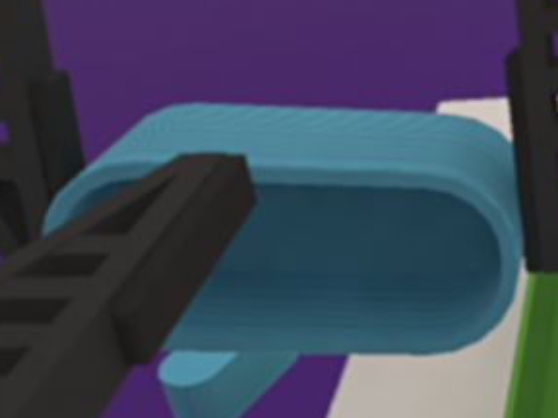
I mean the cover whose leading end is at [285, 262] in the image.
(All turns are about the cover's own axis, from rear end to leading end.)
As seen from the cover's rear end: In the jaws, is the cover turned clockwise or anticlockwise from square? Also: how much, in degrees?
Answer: Anticlockwise, 7°
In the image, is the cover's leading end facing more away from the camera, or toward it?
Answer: Toward
